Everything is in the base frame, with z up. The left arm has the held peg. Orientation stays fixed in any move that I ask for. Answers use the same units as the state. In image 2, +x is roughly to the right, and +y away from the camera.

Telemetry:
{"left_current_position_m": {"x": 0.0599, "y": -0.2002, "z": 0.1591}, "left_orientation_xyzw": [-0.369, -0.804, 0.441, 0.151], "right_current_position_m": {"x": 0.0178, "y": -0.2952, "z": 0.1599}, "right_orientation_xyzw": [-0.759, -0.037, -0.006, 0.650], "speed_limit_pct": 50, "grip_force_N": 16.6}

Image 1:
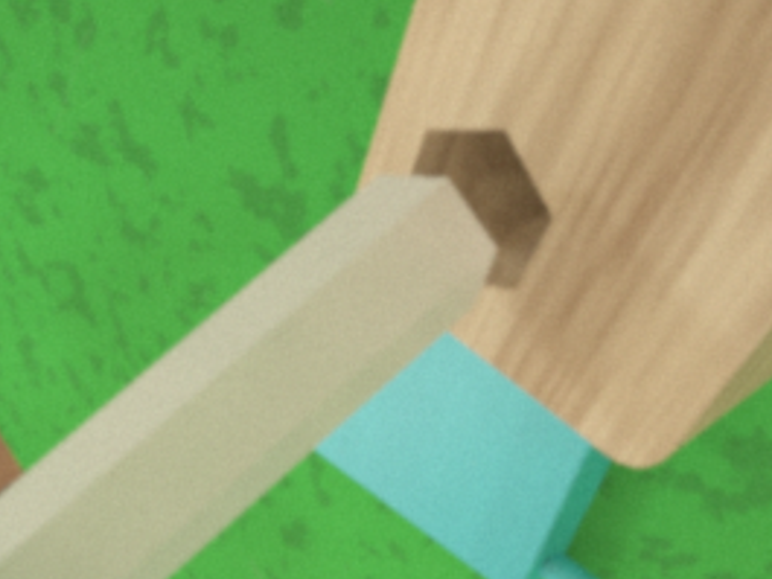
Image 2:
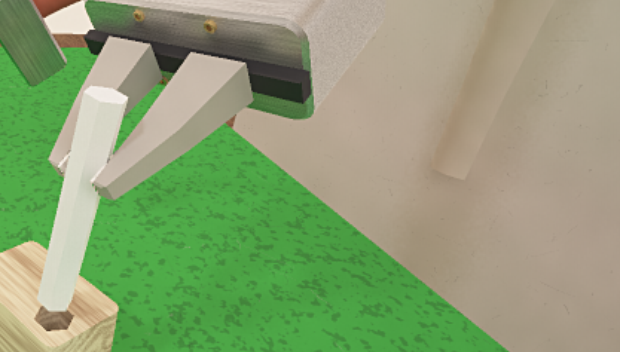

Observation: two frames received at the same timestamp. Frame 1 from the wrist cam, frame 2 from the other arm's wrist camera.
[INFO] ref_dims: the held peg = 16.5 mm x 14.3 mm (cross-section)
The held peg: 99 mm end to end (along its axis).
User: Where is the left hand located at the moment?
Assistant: {"x": 0.0599, "y": -0.2002, "z": 0.1591}
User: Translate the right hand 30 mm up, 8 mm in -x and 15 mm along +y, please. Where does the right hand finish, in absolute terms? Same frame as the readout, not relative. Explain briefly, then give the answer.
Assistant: Now at {"x": 0.0178, "y": -0.2952, "z": 0.1599}
Move by {"x": -0.0080, "y": 0.0150, "z": 0.0300}
x: 0.0178 - 0.0080 = 0.0098
y: -0.2952 + 0.0150 = -0.2802
z: 0.1599 + 0.0300 = 0.1899
So: {"x": 0.0098, "y": -0.2802, "z": 0.1899}
